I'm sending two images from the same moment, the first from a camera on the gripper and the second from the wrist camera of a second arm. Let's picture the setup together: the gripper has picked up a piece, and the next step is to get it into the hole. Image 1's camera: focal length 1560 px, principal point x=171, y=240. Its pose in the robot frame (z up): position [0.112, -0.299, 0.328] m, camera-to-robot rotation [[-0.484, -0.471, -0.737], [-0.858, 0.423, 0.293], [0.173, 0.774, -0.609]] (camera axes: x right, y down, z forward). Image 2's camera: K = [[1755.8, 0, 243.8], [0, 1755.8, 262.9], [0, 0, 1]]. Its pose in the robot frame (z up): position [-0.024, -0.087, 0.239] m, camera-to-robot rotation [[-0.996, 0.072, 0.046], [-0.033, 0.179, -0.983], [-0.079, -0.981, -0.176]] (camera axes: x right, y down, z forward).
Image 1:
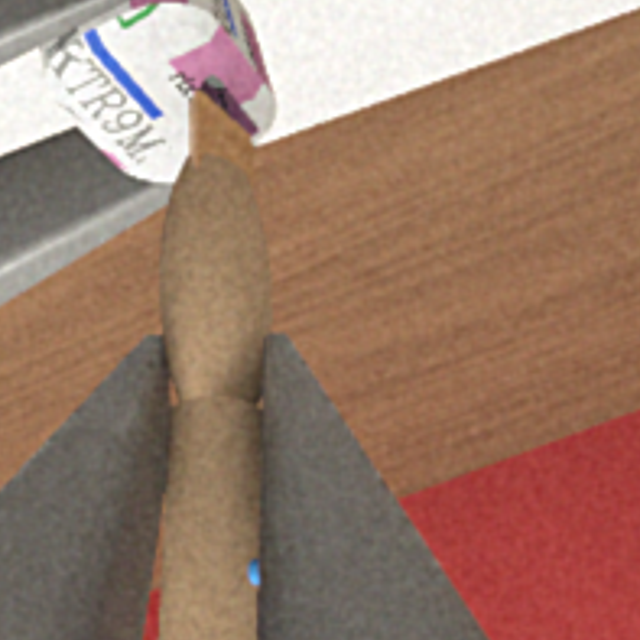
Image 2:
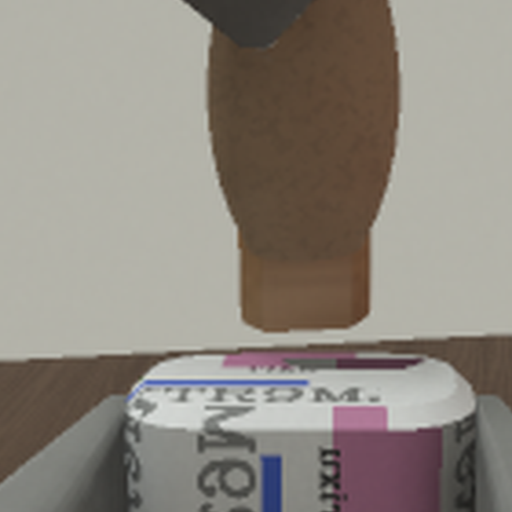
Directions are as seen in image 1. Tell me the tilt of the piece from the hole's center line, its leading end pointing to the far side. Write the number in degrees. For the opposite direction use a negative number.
-4.0
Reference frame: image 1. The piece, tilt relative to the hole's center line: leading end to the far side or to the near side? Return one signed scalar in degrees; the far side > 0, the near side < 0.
-4.0
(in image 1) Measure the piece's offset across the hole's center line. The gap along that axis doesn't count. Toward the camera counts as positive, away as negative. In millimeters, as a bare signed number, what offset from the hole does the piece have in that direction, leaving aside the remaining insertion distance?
4.4
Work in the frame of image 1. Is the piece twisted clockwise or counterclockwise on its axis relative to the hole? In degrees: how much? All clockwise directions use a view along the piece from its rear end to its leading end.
Counterclockwise, 7.3 degrees
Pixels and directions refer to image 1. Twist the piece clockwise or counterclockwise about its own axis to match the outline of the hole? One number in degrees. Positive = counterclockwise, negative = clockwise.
-7.3
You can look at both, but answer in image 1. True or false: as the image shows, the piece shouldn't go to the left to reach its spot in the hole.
True
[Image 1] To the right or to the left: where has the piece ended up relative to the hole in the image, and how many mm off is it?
To the left, 1.0 mm
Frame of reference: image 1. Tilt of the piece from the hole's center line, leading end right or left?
Right
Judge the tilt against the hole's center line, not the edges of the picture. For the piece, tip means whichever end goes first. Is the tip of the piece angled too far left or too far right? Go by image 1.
Too far right
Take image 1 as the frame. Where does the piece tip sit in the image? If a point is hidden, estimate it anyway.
x=216, y=115
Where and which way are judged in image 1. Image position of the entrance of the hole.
x=223, y=110
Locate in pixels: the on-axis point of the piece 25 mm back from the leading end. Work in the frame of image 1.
x=216, y=302
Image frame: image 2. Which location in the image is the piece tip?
x=306, y=325
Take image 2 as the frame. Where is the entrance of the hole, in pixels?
x=353, y=364
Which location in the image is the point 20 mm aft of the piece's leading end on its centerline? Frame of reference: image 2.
x=304, y=132
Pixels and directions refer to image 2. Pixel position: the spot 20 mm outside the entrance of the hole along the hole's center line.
x=351, y=161
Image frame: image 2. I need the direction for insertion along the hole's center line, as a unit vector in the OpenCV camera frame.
[0.02, 0.98, 0.20]
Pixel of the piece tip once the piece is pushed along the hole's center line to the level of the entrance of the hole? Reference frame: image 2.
x=307, y=363
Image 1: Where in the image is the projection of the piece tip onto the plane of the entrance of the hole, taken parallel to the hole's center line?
x=210, y=91
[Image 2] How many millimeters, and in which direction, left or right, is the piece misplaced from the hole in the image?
4.5 mm, left
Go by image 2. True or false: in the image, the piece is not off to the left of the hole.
False
